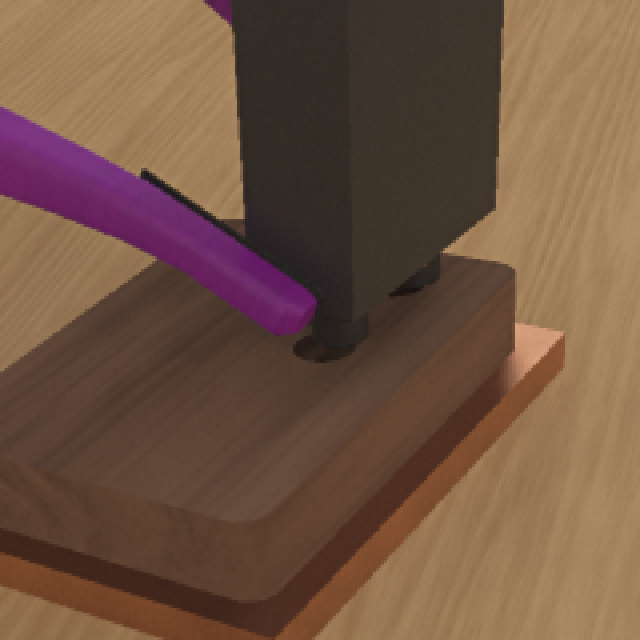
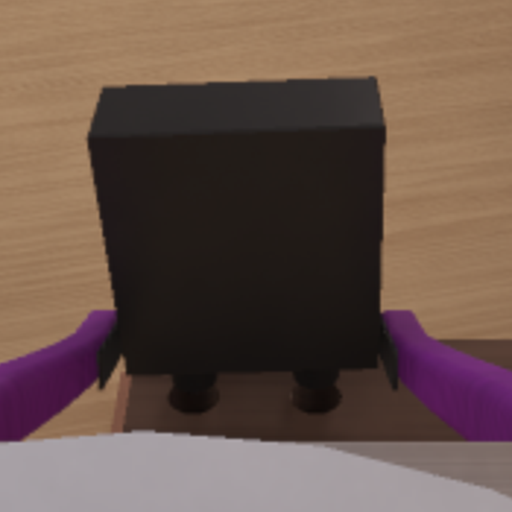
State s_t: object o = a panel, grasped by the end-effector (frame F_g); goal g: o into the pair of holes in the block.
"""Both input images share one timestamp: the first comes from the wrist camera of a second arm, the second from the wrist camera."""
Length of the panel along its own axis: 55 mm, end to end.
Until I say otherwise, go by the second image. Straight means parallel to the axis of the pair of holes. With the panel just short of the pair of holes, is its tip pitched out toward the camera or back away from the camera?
Out toward the camera
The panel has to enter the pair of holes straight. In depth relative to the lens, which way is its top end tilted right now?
Away from the lens
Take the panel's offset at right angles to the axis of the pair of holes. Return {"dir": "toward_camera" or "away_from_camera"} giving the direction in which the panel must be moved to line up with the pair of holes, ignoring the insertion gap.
{"dir": "toward_camera"}
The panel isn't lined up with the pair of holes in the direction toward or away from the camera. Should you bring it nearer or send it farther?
Nearer
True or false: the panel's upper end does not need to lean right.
false
